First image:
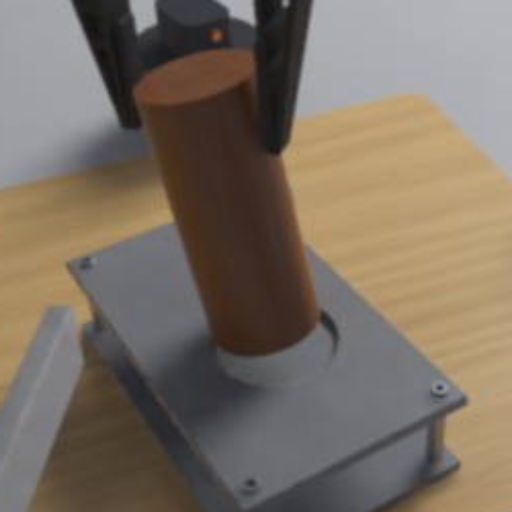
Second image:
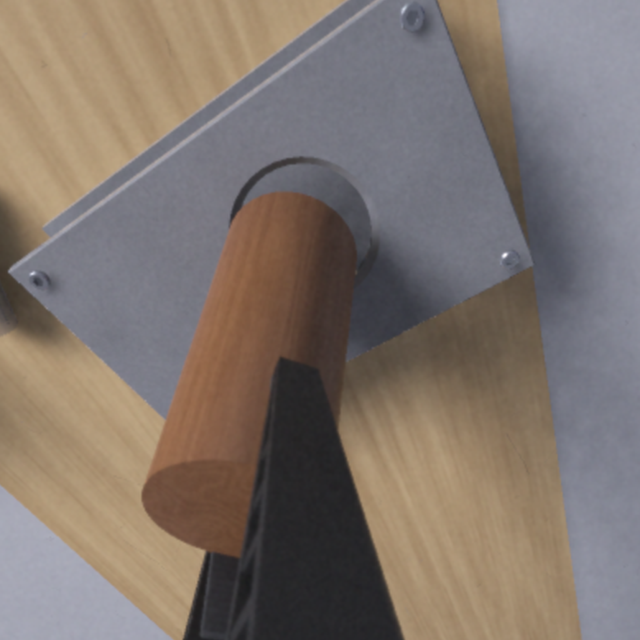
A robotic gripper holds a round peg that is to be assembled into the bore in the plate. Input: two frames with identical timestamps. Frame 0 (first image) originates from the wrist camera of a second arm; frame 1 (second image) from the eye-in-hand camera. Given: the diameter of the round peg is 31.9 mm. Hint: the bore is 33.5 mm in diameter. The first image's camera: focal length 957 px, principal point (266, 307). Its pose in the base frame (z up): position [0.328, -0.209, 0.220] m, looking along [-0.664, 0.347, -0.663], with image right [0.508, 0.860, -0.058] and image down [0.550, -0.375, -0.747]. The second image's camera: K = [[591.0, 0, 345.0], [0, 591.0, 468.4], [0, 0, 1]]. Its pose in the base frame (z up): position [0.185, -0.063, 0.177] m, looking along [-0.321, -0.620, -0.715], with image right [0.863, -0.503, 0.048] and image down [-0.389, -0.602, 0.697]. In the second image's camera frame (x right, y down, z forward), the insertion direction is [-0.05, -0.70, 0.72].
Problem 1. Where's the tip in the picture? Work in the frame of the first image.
(265, 322)
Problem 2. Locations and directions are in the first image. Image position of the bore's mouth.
(274, 339)
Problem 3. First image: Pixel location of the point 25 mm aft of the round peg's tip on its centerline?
(245, 249)
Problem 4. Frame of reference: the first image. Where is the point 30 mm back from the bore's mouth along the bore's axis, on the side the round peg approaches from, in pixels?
(268, 258)
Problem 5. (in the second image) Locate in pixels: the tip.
(292, 254)
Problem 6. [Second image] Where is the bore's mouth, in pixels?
(305, 238)
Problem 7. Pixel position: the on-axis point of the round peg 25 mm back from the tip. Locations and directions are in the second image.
(278, 320)
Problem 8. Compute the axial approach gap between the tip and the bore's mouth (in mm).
3.9
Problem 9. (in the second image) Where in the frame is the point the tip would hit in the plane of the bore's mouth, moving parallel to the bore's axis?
(292, 247)
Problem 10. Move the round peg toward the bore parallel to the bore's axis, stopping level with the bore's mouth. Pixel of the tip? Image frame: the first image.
(266, 332)
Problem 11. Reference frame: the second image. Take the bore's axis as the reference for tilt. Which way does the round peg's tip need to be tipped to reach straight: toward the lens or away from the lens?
Away from the lens, by 10.3°.
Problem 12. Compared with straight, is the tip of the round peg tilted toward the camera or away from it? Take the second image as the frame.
The tip is tilted 10.3° toward the camera.
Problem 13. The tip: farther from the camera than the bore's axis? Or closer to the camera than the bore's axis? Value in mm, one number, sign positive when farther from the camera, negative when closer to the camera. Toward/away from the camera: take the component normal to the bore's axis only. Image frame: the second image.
2.5
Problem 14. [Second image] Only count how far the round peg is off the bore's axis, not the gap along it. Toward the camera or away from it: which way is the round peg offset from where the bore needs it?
Away
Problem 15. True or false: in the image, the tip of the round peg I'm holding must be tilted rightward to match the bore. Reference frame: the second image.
False
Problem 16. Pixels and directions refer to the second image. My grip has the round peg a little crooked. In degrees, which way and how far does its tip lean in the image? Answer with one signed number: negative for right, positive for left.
-6.3°
